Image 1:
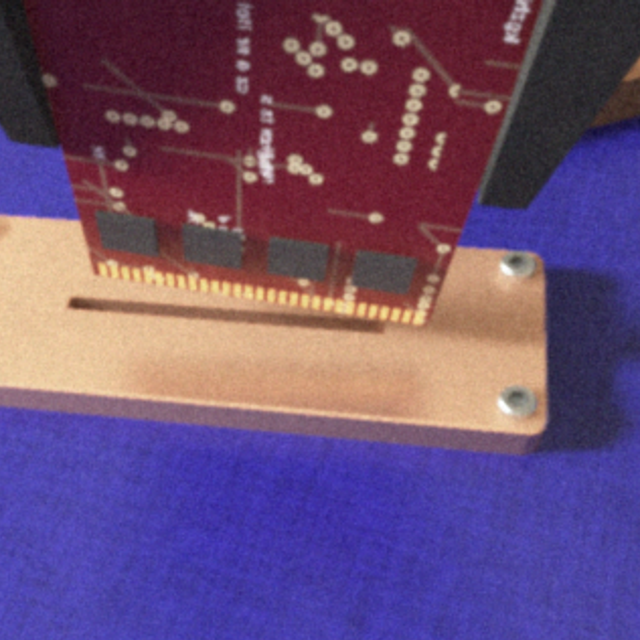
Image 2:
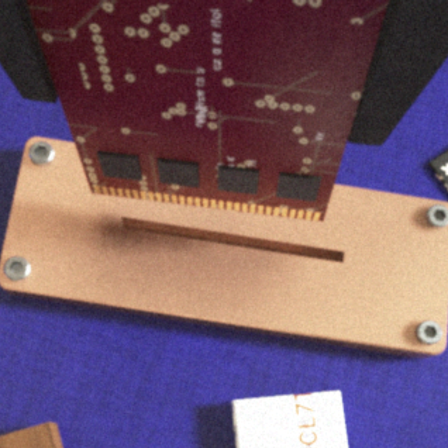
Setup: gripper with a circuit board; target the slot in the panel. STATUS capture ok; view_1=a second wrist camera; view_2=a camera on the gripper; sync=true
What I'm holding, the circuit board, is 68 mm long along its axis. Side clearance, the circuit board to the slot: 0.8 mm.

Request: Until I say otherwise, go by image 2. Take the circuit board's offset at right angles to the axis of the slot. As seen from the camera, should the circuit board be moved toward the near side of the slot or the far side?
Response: near
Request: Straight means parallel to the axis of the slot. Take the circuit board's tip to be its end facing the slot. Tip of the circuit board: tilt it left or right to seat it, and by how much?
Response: Left by 6°
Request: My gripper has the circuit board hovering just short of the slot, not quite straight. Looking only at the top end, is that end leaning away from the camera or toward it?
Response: Away from the camera.
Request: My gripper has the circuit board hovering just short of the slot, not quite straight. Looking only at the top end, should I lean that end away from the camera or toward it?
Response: Toward the camera.
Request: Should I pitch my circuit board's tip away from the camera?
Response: Yes.
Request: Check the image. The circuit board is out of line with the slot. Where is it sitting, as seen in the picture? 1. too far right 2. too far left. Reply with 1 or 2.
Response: 2
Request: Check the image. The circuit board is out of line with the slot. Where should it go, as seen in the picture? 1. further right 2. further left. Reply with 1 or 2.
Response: 1
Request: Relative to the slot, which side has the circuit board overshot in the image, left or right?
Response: Left
